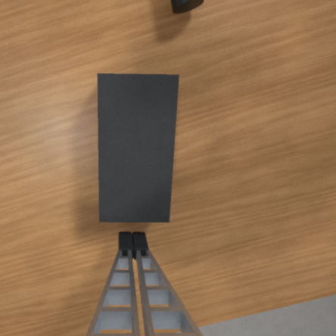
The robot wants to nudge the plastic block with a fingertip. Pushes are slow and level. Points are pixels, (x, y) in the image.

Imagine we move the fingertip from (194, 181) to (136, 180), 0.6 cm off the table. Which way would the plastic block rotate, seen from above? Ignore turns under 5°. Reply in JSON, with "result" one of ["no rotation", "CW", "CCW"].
{"result": "CW"}
